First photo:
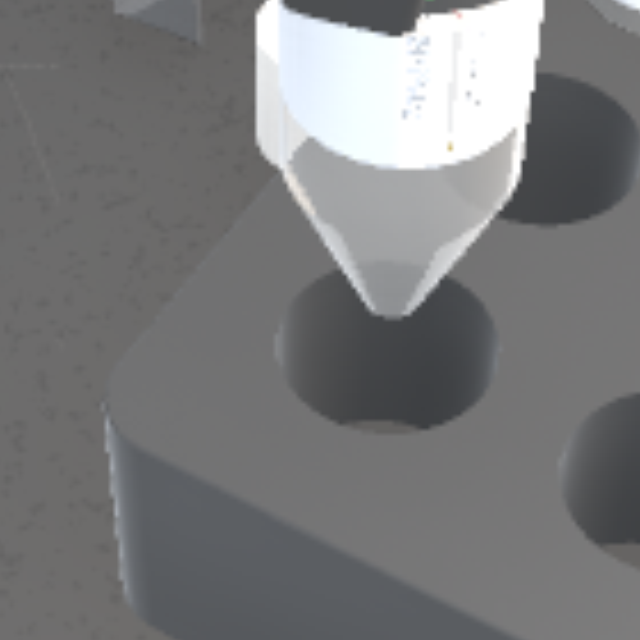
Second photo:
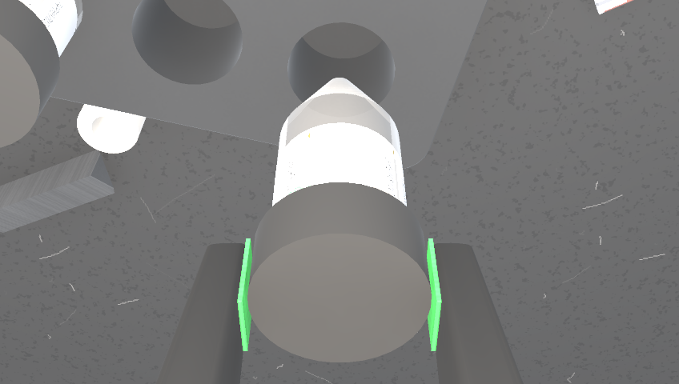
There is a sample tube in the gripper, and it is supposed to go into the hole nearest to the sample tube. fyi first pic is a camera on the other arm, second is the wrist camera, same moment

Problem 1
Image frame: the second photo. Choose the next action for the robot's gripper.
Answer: It's lined up and straight, so slide it straight in.
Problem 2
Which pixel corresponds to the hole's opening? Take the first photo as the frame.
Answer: (388, 345)
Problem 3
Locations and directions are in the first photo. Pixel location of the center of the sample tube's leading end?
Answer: (391, 296)
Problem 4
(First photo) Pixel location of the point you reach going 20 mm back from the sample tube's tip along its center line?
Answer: (399, 173)
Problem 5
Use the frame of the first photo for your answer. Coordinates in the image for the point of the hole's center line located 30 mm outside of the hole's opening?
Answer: (400, 161)
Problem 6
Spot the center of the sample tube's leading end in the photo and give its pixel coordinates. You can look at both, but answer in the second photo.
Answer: (339, 89)
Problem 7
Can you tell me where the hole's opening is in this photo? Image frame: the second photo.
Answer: (341, 71)
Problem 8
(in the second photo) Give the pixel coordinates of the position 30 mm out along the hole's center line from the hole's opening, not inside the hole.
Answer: (338, 140)
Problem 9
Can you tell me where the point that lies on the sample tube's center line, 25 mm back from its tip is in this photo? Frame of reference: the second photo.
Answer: (339, 149)
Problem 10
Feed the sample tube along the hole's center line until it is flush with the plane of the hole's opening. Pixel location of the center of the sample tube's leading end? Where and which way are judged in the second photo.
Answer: (340, 71)
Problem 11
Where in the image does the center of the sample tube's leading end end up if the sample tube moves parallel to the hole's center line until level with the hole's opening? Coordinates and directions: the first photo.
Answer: (388, 343)
